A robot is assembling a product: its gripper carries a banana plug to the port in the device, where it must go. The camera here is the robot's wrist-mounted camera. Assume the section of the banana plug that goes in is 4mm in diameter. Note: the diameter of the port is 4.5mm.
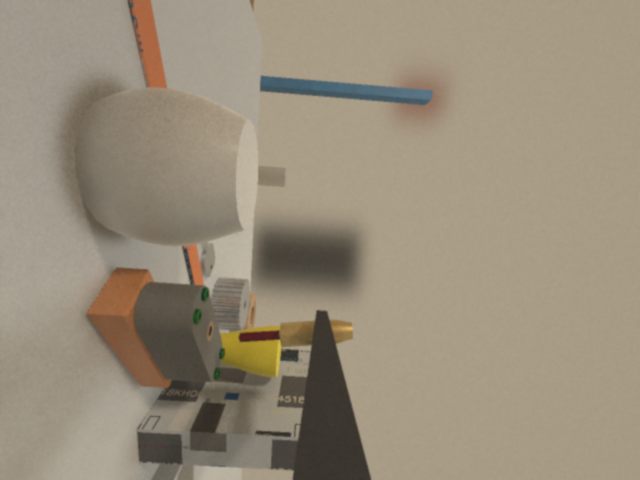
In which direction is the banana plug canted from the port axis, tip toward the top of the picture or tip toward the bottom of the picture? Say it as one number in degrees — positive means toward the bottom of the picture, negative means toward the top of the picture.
6.8
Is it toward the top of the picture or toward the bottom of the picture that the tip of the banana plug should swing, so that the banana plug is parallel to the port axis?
up
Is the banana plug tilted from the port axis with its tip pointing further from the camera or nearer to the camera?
further
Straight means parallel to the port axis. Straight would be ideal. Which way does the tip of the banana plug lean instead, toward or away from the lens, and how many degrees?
Away from the lens, 5.5°
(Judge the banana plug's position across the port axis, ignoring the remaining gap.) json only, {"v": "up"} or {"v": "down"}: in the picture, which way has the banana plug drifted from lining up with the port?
{"v": "down"}
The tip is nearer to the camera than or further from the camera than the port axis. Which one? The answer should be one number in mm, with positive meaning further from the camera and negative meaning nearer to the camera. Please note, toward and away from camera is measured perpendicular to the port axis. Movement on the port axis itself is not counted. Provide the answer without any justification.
0.8
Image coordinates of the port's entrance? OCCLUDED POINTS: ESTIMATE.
x=210, y=331
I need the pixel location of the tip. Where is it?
x=239, y=337
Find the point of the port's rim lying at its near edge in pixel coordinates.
x=208, y=330
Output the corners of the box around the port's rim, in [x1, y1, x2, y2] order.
[208, 325, 211, 336]
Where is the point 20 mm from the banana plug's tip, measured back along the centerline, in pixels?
x=286, y=334
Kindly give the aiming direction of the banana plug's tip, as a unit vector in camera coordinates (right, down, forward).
[-1.00, 0.07, 0.03]
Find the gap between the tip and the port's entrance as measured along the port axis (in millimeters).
12.4
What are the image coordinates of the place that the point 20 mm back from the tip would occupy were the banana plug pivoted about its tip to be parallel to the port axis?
x=286, y=340
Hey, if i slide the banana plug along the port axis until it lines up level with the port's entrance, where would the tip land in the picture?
x=210, y=335
